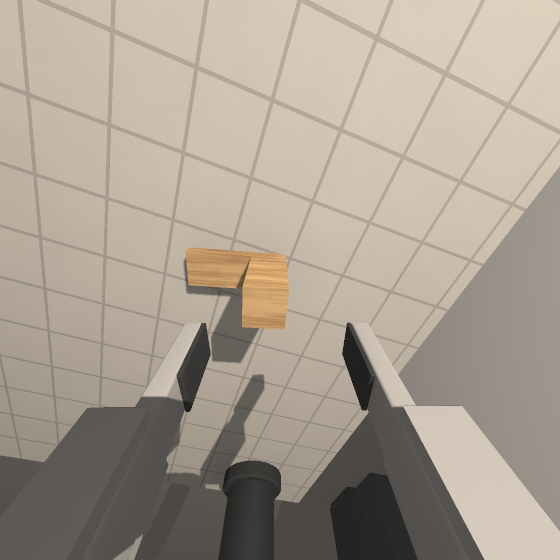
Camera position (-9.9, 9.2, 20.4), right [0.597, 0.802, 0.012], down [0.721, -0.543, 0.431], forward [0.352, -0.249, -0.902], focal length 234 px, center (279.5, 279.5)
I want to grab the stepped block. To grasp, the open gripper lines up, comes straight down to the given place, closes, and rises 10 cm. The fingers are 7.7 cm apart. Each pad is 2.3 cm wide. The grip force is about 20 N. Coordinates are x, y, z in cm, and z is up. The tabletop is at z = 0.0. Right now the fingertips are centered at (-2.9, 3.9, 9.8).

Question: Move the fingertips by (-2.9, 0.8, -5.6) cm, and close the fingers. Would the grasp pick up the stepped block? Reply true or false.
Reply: false

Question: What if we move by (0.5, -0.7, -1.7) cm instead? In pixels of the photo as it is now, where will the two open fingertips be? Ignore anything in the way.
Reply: (213, 331) and (331, 331)

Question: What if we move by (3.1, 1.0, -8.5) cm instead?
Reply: (264, 294) and (346, 294)
